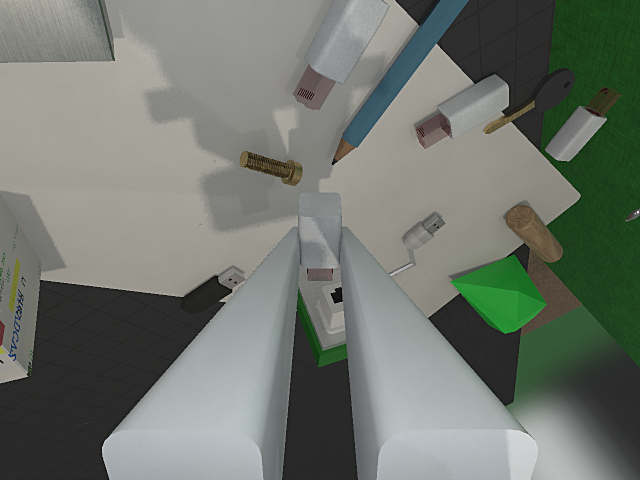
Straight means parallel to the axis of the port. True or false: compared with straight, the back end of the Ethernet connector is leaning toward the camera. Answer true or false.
true
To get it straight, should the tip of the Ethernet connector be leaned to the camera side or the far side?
Lean it 2° to the camera side.
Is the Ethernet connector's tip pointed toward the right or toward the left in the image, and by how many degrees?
Toward the right, 3°
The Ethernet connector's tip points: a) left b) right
b
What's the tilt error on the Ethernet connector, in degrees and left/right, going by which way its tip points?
3° right
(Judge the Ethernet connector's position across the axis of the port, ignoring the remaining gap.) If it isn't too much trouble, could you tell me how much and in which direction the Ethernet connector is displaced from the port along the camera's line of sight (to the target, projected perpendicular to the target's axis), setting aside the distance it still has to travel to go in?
10.0 mm toward the camera
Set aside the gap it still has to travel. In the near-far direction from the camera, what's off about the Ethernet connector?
It's too near the camera.
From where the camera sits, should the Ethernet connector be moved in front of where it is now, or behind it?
behind
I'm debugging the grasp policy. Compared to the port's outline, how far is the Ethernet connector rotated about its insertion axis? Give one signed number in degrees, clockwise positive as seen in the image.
20°
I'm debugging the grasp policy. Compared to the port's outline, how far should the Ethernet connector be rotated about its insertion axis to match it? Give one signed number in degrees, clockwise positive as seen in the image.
-20°
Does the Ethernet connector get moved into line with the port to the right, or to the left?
right
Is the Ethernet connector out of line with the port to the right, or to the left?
left
